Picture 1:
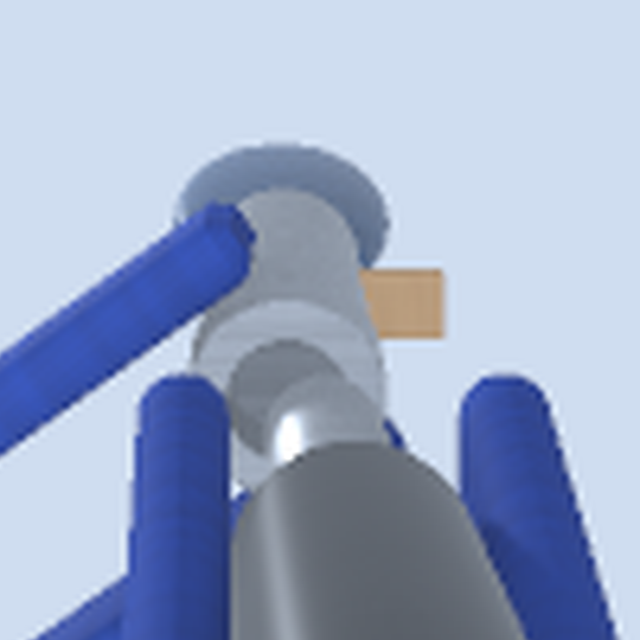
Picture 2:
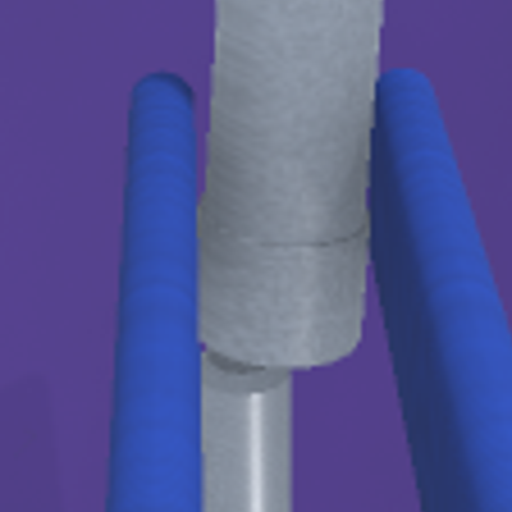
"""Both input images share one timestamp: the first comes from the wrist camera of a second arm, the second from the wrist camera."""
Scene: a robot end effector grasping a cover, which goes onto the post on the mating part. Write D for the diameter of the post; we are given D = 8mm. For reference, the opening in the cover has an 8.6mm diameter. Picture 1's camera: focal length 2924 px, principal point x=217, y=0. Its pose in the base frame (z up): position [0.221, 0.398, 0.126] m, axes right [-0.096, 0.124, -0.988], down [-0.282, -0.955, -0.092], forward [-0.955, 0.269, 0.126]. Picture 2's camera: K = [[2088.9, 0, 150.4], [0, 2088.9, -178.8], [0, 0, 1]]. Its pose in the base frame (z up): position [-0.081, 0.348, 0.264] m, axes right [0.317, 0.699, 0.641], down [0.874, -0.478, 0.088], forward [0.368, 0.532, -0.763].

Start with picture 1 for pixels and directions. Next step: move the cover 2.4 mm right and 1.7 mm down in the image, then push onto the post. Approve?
Not yet. Swing the cover's tail end 6 degrees down in the image, pivoting on its leading end. Then make that move, and slide it straight on.
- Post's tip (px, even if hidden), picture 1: x=324, y=431
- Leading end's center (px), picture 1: x=287, y=401
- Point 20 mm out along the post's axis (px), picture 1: x=314, y=389
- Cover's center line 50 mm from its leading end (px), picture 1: x=282, y=251
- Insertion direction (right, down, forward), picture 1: [0.00, 0.01, -1.00]
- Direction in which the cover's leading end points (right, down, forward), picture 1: [-0.01, 0.12, -0.99]
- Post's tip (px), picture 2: x=241, y=354
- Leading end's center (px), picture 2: x=275, y=329
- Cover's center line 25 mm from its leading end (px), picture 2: x=297, y=37
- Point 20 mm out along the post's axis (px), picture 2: x=238, y=133
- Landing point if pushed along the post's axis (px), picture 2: x=275, y=360
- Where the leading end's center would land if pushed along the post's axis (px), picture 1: x=288, y=407
